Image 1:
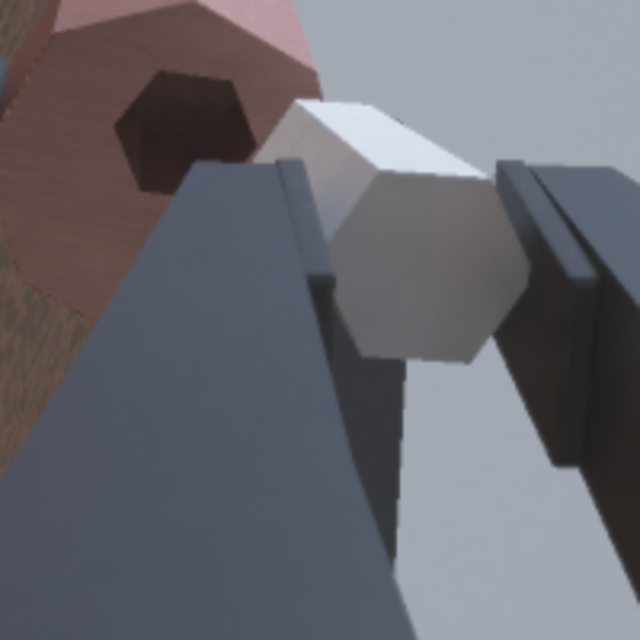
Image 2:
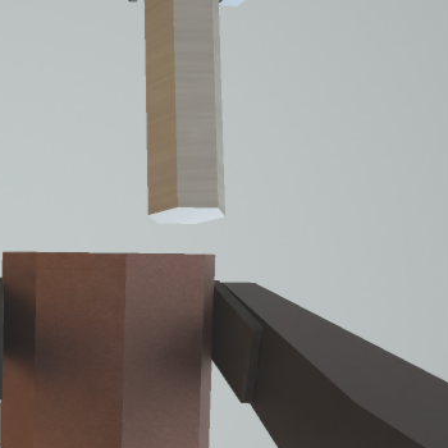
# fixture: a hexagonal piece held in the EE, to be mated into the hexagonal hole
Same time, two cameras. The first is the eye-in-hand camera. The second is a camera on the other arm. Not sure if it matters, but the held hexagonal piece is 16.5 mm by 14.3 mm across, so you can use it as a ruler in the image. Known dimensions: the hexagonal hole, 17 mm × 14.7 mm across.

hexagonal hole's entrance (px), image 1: x=185, y=136
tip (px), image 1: x=326, y=166
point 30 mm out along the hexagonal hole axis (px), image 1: x=190, y=220
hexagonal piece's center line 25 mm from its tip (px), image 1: x=355, y=196
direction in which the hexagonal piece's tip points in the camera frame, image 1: [0.00, -0.14, 0.99]
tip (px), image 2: x=186, y=216
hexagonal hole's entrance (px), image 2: x=112, y=253
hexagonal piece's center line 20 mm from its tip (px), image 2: x=184, y=124
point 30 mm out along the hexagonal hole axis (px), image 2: x=115, y=107
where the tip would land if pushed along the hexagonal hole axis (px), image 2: x=185, y=253
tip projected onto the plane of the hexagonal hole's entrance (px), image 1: x=320, y=146
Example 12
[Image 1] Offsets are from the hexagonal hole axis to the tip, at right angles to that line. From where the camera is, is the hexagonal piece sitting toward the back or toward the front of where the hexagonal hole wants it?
back
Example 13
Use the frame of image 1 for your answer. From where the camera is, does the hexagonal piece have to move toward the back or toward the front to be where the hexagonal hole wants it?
front
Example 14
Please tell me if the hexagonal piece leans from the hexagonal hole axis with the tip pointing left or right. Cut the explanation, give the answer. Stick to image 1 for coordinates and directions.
left
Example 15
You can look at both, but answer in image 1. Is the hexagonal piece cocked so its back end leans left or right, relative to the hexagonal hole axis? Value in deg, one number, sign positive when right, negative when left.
+3
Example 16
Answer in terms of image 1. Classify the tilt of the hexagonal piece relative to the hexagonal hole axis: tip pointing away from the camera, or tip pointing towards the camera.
away
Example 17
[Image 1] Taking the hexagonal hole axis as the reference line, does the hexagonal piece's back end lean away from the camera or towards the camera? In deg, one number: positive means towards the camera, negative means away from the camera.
+10
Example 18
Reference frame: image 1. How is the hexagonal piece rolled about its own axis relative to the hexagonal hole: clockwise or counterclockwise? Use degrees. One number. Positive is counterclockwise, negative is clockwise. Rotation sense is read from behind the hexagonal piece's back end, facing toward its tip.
+4
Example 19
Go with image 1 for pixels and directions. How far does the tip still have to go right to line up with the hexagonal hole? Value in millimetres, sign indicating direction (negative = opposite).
-15.1
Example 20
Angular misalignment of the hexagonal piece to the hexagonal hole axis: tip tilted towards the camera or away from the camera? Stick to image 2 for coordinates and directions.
towards
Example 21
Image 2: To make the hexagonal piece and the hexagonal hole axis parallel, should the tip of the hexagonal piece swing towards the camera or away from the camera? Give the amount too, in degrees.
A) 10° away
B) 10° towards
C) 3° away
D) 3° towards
A
